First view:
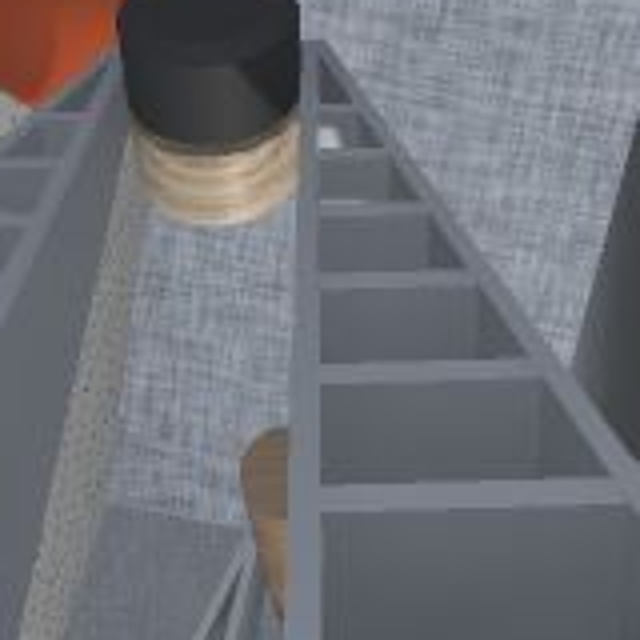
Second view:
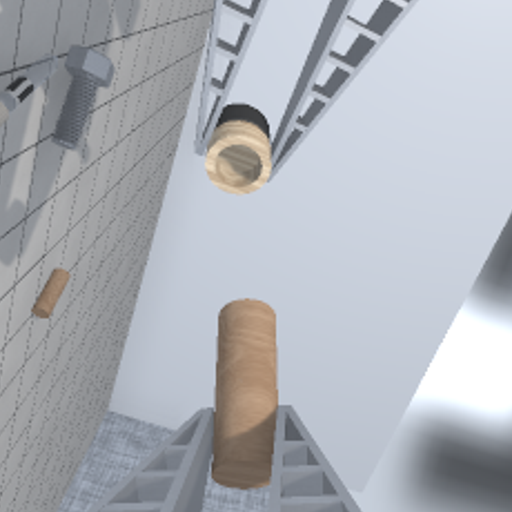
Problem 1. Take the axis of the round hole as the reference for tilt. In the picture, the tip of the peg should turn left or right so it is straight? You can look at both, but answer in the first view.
right
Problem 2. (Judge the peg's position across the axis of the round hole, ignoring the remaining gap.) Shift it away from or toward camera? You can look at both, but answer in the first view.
Toward
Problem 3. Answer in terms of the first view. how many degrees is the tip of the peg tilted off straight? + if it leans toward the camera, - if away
+8°
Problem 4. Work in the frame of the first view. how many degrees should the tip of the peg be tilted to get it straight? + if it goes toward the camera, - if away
-8°
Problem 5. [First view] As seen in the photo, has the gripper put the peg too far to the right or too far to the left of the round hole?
It has put it too far to the right.
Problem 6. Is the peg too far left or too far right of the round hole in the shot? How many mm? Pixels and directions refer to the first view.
Right, 5 mm
